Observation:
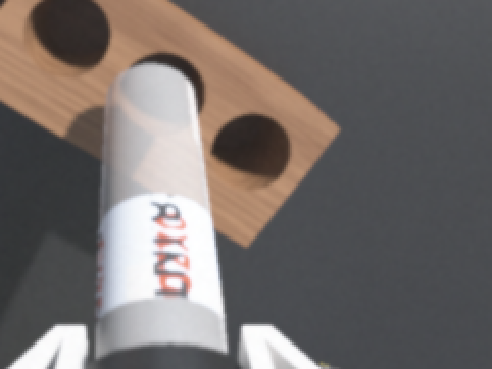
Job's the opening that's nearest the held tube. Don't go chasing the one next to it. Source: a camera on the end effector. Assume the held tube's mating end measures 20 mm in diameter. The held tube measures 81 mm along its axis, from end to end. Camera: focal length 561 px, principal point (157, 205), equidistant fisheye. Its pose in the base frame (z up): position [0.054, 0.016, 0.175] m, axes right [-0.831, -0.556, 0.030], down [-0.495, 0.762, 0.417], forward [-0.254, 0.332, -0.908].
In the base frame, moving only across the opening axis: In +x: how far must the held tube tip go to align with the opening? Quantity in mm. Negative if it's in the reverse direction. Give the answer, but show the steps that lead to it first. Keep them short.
Move right ≈ 3.3 mm, along [-0.83, -0.56, 0.00]
Move down in the image ≈ 1.7 mm, along [-0.56, 0.83, 0.00]
x: 3.3 × -0.83 + 1.7 × -0.56 = -3.7 mm
=> -3.7
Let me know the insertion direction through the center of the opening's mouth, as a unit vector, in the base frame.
[0.00, 0.00, -1.00]
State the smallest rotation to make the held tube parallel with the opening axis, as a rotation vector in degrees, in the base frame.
[19, 13, 0]
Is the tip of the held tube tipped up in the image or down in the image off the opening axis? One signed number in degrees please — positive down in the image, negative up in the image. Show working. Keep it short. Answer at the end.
Tip at (150, 98)
50 mm back along its center line: (158, 280)
If it were straight, that would be at (156, 180)
The difference has a component of 112.2 px down in the image
At about 5.73 px/mm, that's 112.2 / 5.73 = 19.6 mm
Its rear end leans asin(19.6 / 50) = 23° that way, so its tip points up in the image
=> -23
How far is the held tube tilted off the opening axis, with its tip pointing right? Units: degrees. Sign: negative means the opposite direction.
0
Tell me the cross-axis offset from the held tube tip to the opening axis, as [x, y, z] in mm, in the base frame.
[-3.7, -0.4, 0.0]
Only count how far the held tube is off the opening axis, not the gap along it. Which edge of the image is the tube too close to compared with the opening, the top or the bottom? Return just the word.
top
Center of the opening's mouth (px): (162, 94)
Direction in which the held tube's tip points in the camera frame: [-0.04, -0.74, 0.67]
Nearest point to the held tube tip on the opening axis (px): (164, 105)
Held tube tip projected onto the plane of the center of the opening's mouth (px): (149, 88)
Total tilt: 23°
